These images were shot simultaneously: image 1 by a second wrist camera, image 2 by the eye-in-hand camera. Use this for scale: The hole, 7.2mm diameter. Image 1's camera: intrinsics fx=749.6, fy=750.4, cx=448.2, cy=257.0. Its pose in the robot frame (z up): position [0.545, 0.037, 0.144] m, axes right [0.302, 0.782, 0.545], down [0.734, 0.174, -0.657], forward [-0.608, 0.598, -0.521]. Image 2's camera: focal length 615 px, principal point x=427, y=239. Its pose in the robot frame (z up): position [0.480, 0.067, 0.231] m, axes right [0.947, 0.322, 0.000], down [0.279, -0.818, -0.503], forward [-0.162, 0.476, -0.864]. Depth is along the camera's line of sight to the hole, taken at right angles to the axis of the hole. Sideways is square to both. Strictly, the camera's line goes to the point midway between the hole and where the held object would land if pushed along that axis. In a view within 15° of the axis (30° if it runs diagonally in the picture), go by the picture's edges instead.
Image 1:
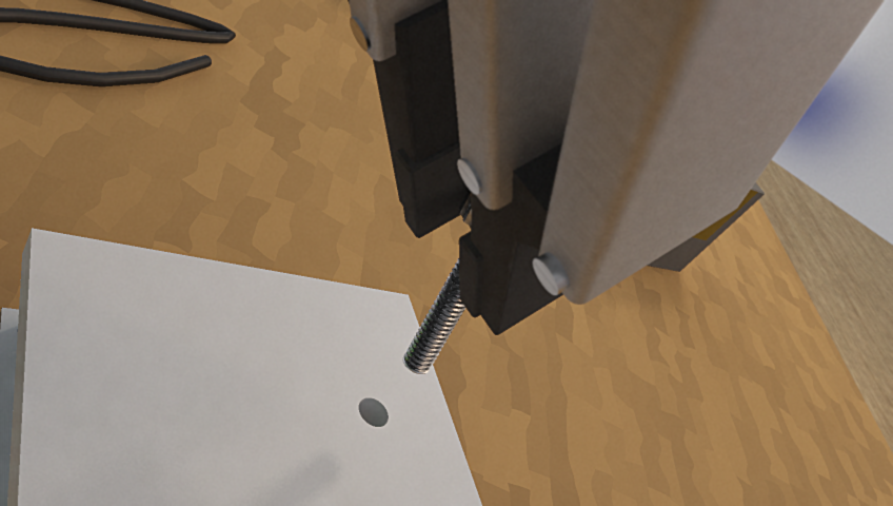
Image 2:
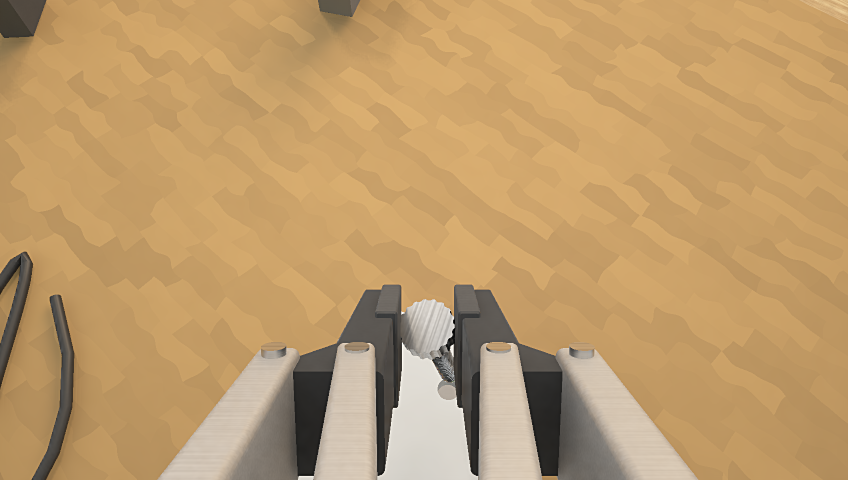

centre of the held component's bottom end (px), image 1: x=415, y=364
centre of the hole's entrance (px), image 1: x=373, y=412
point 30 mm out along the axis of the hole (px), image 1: x=451, y=325
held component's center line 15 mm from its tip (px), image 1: x=448, y=307
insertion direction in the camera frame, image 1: [-0.55, 0.66, 0.52]
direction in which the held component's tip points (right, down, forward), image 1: [-0.43, 0.78, 0.44]
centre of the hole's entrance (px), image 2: x=448, y=389
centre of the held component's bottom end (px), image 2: x=450, y=373
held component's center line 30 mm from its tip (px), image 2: x=432, y=338
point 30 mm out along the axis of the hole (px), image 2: x=451, y=358
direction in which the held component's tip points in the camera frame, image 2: [0.18, 0.49, 0.85]
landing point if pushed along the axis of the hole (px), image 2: x=448, y=390
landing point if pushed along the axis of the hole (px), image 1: x=372, y=412
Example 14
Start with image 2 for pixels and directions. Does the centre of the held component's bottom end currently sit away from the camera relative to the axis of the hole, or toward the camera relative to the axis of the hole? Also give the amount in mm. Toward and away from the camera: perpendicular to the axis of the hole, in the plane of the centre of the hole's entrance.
toward, 0.3 mm
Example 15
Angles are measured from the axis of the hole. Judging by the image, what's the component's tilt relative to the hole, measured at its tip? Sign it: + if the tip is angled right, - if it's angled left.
10.5°
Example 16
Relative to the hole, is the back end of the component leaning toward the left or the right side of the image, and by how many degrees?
Toward the left side, 10.5 degrees
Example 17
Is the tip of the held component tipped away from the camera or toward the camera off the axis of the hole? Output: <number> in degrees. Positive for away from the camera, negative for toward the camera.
1.5
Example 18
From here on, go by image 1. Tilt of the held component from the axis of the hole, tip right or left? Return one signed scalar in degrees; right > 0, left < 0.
9.9
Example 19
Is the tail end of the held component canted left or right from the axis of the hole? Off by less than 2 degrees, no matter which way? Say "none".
left
